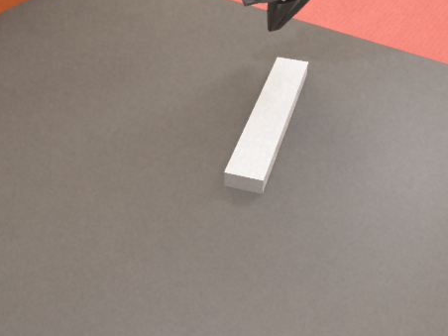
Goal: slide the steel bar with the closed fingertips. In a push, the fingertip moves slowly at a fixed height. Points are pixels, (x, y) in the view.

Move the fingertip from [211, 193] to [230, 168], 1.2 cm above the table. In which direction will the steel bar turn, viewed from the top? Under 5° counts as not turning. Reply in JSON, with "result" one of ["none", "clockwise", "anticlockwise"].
{"result": "none"}
